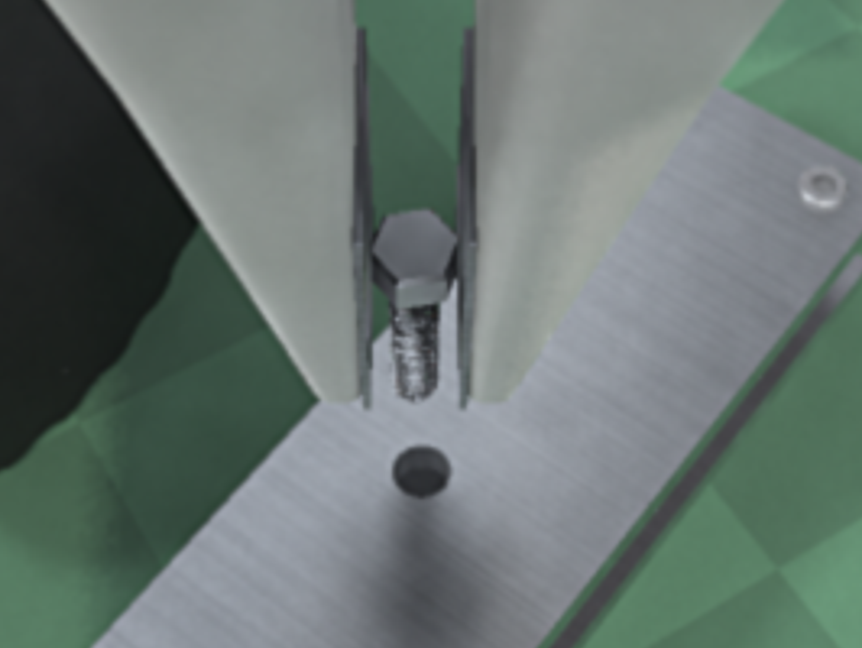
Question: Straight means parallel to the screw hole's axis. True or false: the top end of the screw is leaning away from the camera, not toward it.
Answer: False
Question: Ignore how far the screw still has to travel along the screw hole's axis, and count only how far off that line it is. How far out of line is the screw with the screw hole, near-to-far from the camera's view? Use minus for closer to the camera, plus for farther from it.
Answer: +3.3 mm
